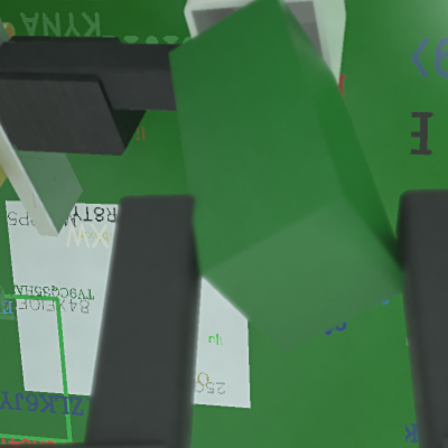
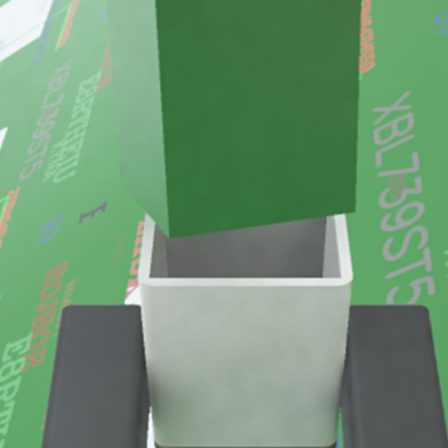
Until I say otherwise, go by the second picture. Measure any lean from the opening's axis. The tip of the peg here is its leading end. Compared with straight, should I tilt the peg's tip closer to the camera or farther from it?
Farther from the camera.
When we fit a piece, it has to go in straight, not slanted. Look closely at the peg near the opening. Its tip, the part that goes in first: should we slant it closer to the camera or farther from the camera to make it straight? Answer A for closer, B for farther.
B
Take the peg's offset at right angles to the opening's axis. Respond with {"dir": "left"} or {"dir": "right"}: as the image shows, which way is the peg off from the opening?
{"dir": "left"}
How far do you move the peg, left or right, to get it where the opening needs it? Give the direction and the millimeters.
1.5 mm right
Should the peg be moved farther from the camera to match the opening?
Yes
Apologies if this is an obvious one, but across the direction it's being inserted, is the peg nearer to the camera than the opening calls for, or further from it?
nearer
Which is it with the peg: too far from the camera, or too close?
Too close to the camera, 0.8 mm.
